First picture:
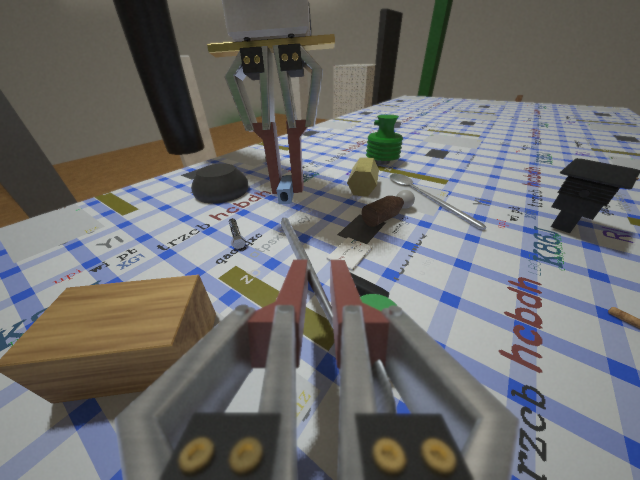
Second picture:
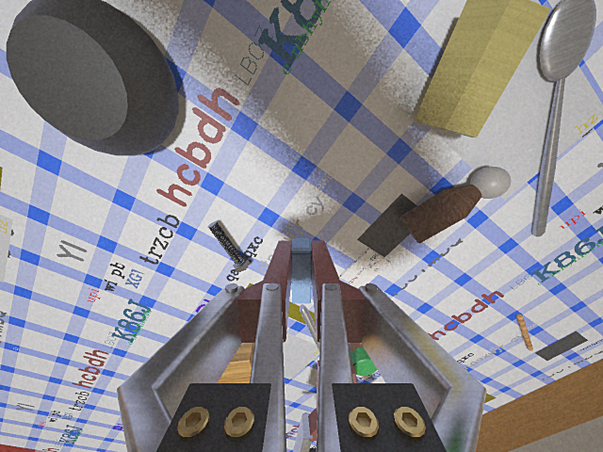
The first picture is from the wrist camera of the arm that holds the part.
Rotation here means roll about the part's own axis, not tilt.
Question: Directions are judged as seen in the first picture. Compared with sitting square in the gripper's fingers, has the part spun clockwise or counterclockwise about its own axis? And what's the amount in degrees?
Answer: clockwise, 18°
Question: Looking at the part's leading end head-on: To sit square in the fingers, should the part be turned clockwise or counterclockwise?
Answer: clockwise
